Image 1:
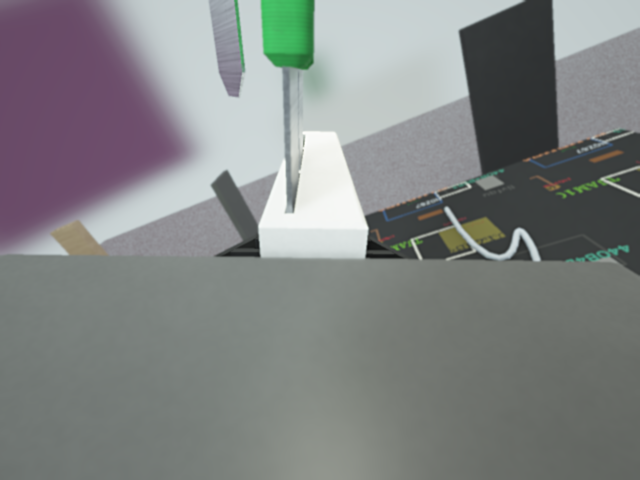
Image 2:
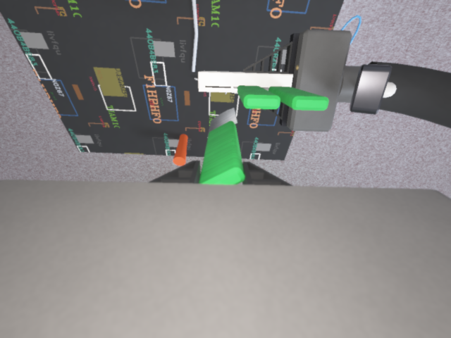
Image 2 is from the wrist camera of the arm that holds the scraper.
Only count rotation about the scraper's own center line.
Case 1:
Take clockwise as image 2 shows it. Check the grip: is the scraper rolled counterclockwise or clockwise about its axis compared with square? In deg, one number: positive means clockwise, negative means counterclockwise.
-31

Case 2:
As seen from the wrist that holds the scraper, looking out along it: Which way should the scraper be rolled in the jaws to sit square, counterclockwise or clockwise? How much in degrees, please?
clockwise, 31°

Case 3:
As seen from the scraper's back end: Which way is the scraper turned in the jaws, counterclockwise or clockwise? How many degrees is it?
counterclockwise, 31°

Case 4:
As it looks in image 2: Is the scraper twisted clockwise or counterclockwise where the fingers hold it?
counterclockwise
